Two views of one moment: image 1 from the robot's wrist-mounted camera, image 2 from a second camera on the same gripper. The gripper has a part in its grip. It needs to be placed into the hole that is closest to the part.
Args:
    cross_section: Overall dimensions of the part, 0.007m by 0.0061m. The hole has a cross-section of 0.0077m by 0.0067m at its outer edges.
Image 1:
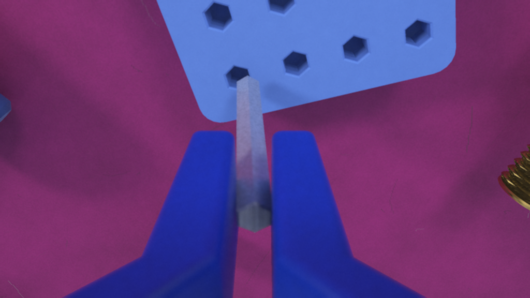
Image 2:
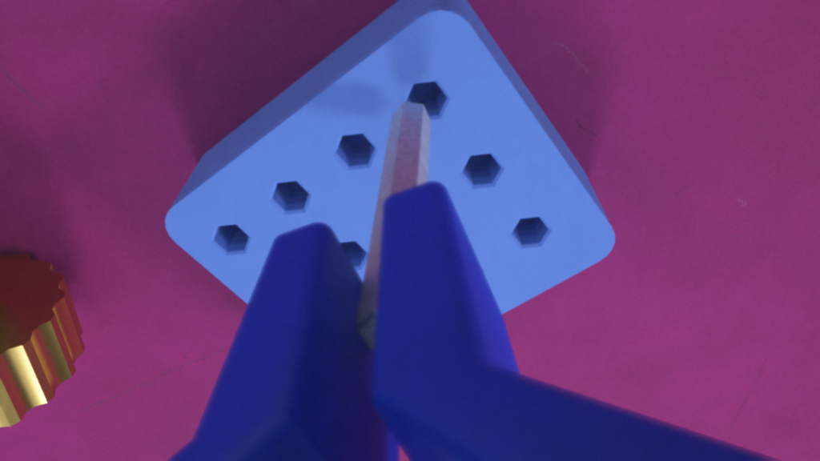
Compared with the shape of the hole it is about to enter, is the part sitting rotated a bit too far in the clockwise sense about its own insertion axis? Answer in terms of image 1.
Yes

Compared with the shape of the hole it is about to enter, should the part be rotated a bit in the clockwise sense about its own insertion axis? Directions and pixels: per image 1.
No

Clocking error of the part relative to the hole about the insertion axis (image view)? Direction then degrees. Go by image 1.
CW 14.8 deg

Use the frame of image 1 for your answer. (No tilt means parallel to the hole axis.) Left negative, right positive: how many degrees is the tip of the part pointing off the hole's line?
-3.2°

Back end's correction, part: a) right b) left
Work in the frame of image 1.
b

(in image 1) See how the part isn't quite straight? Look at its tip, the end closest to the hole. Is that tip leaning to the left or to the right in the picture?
Left

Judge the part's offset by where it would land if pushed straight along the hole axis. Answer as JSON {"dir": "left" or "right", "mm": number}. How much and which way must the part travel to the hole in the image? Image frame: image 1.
{"dir": "left", "mm": 3.0}

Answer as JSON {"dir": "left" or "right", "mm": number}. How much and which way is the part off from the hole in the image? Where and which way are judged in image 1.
{"dir": "right", "mm": 3.0}

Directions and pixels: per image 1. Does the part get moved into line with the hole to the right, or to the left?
left
